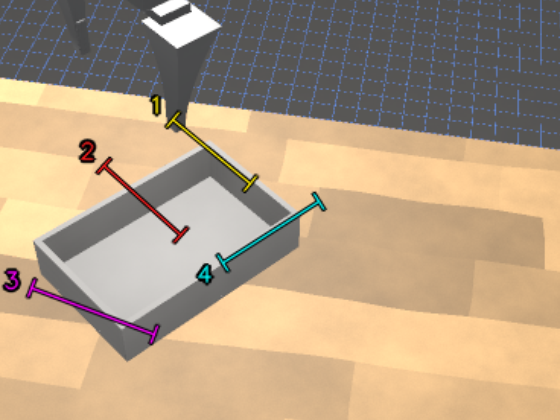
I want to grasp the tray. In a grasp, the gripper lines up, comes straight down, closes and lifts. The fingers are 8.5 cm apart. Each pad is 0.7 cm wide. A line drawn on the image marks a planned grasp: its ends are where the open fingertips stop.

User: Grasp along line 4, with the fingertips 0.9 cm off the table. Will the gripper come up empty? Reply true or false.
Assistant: false
